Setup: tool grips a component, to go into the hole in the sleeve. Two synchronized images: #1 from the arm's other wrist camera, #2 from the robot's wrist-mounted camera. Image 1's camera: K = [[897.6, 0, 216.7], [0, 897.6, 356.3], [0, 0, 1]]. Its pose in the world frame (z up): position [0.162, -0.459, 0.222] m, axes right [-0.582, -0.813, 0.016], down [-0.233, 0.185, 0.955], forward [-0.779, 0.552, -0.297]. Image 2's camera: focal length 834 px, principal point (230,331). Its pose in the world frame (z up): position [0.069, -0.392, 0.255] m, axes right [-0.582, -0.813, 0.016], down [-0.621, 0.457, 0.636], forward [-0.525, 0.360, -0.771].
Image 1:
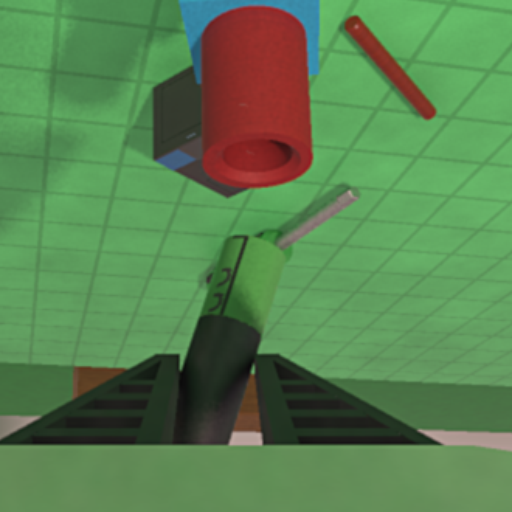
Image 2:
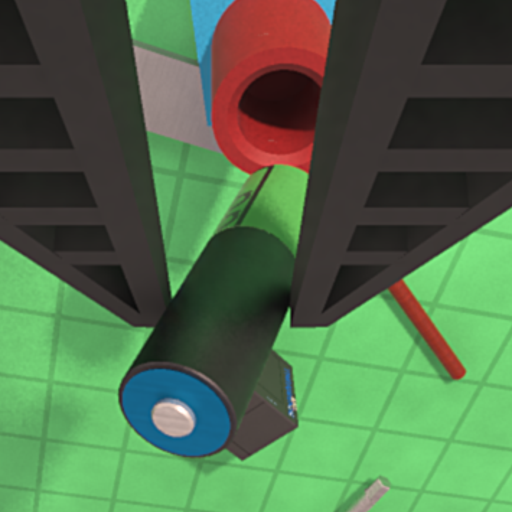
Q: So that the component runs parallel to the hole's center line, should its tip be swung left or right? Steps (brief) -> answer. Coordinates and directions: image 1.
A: Tip at (255,250)
30 mm back along its center line: (215,373)
If it were straight, that would be at (259,381)
The difference has a component of 43.5 px left
At about 4.74 px/mm, that's 43.5 / 4.74 = 9.2 mm
Its rear end leans asin(9.2 / 30) = 18° that way, so its tip points right
So: Left
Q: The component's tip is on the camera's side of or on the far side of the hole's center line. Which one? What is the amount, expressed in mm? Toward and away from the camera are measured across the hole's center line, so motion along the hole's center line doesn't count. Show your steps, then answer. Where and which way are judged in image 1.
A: Image 1: tip at (255,250), hole at (257,161)
Image 2: tip at (283,205), hole at (283,117)
Let g be the gap along the axis, d the offset away from image 1's camera, and s the offset to the right in image 1
s ≈ -1.2 mm
In image 1 it looks 19.1 mm out along the axis: 0.87 g + 0.49 d = 19.1
In image 2 it looks 13.2 mm out along the axis: 0.43 g + 0.9 d + 0.11 s = 13.2
Solving: g = 18.6 mm, d = 5.9 mm
So: 5.9 mm to the far side
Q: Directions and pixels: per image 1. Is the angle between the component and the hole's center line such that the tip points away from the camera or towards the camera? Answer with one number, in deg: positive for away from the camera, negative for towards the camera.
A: 3
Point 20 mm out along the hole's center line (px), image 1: (260,245)
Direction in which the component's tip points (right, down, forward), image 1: [0.29, -0.90, 0.31]
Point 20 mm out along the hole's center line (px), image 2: (291,175)
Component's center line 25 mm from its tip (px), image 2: (238,292)
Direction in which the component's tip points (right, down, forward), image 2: [0.29, -0.59, 0.76]
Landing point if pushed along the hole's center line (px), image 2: (276,150)
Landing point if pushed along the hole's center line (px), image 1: (252,175)
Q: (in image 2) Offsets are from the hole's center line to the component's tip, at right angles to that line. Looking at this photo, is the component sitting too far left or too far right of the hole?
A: It's sitting too far left.
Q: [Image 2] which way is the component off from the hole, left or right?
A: left
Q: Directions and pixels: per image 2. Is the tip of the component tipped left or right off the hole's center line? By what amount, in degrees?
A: 17° right
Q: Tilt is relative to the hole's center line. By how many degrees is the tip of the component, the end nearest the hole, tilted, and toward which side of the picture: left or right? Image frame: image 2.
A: 17° to the right
